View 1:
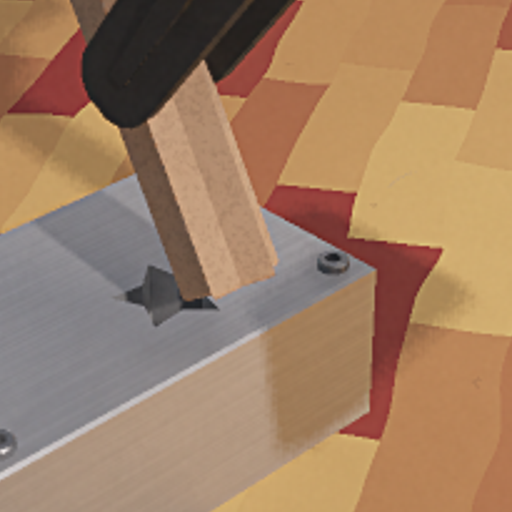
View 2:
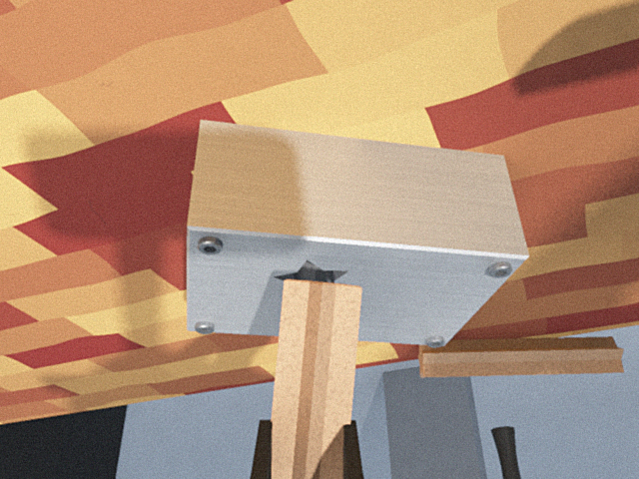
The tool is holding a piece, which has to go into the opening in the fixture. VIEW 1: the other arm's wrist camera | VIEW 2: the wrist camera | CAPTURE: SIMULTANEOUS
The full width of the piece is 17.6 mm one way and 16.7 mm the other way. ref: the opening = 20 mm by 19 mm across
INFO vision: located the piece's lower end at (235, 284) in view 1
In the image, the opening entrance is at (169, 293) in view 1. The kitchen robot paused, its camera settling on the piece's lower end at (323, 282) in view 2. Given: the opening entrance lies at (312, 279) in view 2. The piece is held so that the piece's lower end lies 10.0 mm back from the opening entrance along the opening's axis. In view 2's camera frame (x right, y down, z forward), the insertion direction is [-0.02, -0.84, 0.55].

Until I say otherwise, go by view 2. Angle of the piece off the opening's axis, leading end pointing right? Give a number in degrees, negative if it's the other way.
6

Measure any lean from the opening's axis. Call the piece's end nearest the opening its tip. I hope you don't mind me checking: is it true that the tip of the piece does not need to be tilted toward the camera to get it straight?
Yes

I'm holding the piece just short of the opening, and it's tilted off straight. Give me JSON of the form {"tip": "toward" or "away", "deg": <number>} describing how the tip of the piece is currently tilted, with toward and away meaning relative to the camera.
{"tip": "toward", "deg": 29}

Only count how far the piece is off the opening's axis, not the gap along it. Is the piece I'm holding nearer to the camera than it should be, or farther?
It's nearer than it should be.

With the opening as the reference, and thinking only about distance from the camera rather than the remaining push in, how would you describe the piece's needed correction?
Further from the camera

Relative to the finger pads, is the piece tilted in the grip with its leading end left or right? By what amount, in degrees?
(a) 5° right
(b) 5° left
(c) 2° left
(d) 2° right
a

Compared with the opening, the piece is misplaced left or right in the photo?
Right

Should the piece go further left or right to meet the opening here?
left

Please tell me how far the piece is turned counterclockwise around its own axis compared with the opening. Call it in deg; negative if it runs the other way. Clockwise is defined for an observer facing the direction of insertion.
-6

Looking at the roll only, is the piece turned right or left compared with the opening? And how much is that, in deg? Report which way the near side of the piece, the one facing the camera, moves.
6° right
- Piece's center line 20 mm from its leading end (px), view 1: (193, 170)
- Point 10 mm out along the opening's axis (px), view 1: (166, 245)
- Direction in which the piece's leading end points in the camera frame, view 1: [0.35, 0.92, 0.19]
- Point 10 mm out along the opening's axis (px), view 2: (313, 314)
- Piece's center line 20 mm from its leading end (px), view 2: (315, 370)
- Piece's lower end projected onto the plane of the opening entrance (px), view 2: (322, 245)
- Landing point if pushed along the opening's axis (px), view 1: (236, 333)

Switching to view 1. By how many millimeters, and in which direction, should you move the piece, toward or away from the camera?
12.7 mm away from the camera

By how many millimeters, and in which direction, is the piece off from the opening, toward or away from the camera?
12.7 mm toward the camera

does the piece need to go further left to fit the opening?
yes
